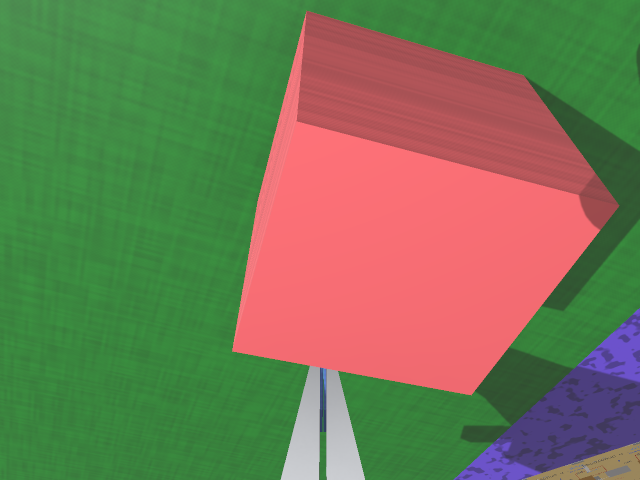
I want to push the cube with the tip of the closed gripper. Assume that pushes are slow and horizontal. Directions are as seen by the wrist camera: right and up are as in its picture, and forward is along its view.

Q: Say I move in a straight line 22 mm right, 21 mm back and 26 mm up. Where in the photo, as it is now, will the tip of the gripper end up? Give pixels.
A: [418, 277]

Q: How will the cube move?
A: It slides, and turns counterclockwise by about 20° (seen from above).

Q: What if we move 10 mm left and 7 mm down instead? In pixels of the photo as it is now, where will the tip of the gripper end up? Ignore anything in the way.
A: [284, 391]

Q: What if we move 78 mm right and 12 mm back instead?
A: [633, 378]
